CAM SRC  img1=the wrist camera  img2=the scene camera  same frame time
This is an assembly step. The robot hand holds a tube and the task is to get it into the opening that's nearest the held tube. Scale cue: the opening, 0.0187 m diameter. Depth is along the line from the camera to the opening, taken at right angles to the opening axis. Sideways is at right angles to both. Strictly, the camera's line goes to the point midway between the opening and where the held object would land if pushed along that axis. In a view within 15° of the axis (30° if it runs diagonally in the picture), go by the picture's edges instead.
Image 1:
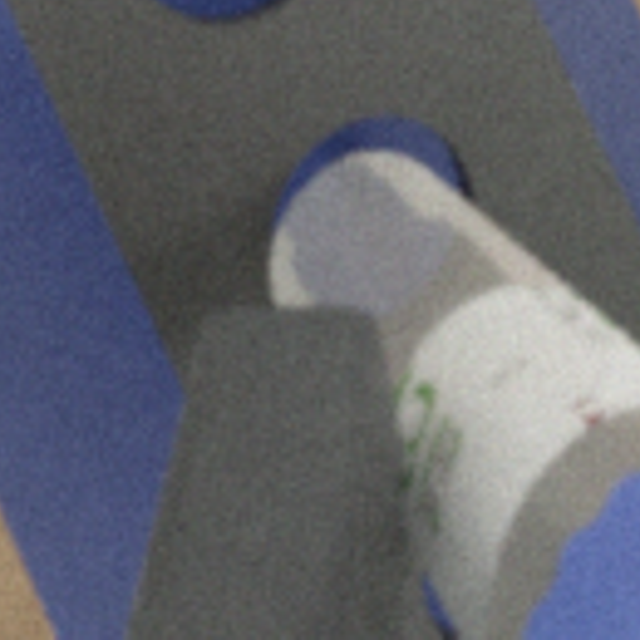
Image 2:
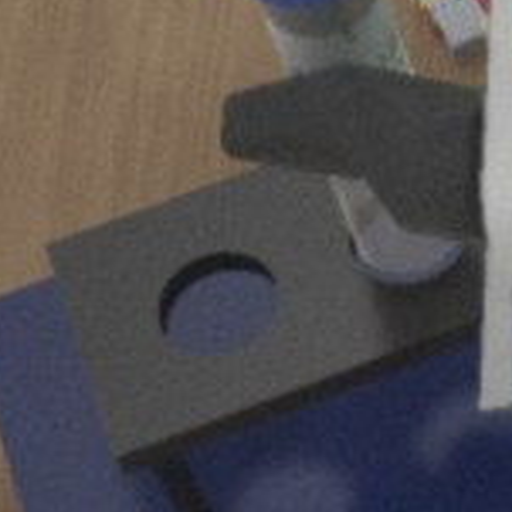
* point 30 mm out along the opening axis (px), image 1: [473, 334]
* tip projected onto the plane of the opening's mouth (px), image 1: [356, 241]
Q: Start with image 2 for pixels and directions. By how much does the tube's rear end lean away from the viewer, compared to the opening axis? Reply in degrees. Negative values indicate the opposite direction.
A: 0
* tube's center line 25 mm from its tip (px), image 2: [376, 142]
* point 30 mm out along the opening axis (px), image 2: [369, 124]
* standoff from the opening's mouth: 0.3 cm
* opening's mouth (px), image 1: [376, 228]
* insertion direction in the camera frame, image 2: [0.03, 0.51, 0.86]
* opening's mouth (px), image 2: [408, 232]
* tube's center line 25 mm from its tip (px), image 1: [441, 344]
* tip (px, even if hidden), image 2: [408, 231]
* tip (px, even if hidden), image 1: [364, 251]
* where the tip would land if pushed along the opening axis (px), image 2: [412, 242]
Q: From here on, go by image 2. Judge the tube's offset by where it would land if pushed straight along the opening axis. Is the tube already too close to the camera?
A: Yes
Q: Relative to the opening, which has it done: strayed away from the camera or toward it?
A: toward
